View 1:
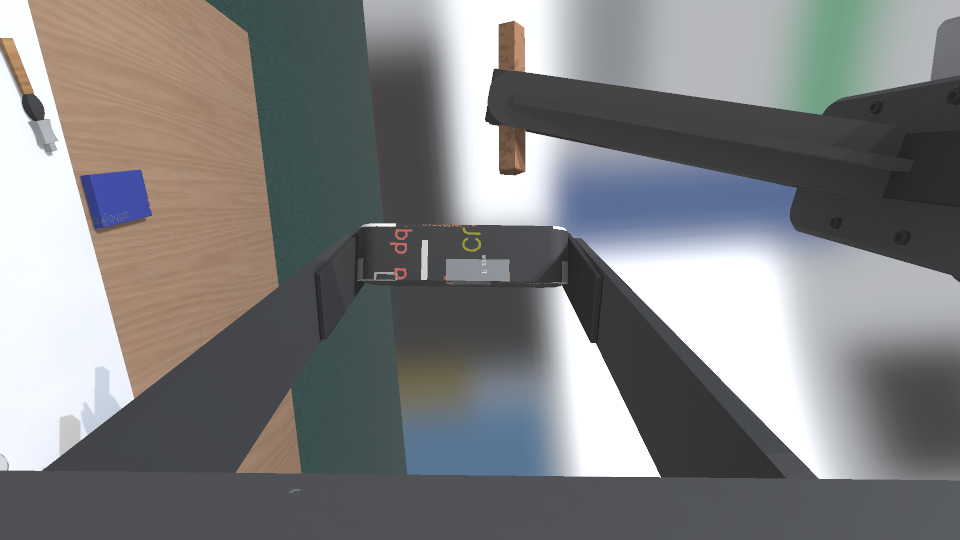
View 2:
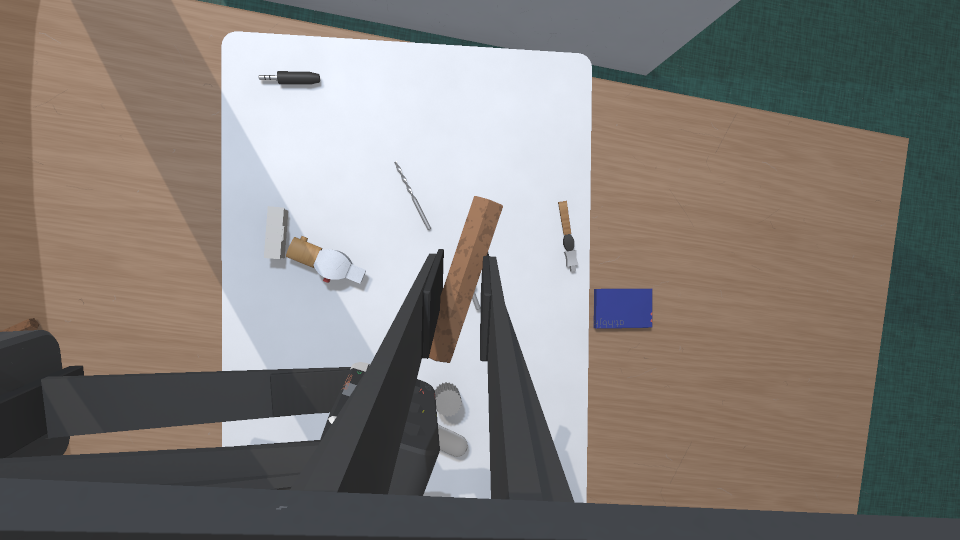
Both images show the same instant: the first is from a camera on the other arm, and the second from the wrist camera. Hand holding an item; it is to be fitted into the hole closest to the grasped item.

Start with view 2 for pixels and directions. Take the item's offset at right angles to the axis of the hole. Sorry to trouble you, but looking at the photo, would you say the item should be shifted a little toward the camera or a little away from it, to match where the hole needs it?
toward
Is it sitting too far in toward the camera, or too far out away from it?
Too far out away from it
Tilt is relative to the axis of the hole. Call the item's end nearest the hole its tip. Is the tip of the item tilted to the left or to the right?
The tip is tilted to the right.
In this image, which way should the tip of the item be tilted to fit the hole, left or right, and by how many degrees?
Left, 1.7 degrees
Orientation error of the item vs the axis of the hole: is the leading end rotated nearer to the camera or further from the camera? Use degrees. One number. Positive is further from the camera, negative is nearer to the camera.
-0.6
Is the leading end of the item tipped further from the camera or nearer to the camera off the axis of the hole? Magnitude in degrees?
0.6° nearer
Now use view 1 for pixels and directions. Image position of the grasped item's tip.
(511, 172)
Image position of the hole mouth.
(520, 237)
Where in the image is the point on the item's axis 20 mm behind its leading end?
(510, 113)
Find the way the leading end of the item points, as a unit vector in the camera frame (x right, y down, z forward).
[0.00, 1.00, -0.06]
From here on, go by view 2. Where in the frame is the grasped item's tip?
(435, 357)
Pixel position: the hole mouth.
(411, 428)
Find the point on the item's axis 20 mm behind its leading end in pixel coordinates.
(457, 295)
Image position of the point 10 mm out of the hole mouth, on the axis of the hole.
(422, 397)
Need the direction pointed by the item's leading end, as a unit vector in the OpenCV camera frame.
[-0.32, 0.95, 0.05]
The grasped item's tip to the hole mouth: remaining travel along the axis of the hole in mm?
21.9 mm
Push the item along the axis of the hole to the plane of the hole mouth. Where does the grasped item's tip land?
(411, 424)
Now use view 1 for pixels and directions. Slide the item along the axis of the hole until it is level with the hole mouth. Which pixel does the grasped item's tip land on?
(510, 237)
